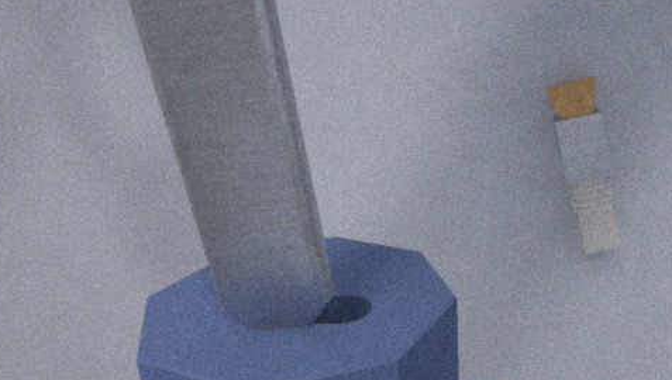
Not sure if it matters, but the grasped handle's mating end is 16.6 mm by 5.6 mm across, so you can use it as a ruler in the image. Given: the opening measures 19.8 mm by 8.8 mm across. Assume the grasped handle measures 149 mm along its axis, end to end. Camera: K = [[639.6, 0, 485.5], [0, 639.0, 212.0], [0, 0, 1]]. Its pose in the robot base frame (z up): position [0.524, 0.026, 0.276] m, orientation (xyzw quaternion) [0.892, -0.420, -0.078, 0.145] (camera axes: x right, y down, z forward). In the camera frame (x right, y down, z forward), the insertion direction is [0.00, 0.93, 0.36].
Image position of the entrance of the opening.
[308, 309]
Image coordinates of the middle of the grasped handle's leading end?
[284, 321]
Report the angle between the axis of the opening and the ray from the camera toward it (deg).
62
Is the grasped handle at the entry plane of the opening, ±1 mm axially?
yes
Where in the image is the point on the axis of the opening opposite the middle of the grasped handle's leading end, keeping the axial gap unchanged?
[308, 306]
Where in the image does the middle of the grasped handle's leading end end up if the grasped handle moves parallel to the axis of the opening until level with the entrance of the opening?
[284, 324]
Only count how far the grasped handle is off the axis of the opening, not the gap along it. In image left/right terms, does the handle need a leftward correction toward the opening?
No
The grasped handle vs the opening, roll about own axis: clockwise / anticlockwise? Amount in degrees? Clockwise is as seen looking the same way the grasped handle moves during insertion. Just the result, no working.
2 degrees anticlockwise
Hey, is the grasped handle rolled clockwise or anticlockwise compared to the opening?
anticlockwise
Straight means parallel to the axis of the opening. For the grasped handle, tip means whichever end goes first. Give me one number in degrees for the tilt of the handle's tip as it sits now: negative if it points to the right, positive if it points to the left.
-5°
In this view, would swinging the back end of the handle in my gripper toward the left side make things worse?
Yes
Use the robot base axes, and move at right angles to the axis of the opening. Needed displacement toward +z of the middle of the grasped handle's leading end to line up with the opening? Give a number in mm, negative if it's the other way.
-5
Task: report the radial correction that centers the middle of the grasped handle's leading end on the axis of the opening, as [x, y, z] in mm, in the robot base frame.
[1.6, -1.7, -4.8]
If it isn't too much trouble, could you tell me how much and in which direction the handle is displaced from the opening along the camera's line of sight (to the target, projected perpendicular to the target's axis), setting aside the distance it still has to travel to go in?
4 mm toward the camera
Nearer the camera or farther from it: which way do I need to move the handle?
Farther from it.
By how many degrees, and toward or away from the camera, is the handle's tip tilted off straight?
3 degrees, away from the camera.
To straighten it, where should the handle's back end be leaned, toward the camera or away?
It should be leaned away from the camera.
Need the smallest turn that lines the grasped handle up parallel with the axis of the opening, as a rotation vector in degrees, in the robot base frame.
[-3, 4, -4]
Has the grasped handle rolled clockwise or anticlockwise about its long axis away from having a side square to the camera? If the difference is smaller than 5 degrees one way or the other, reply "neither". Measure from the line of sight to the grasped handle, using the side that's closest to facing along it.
clockwise
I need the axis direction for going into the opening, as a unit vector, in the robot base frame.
[-0.77, -0.63, -0.03]
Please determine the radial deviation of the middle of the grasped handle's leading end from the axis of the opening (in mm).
5
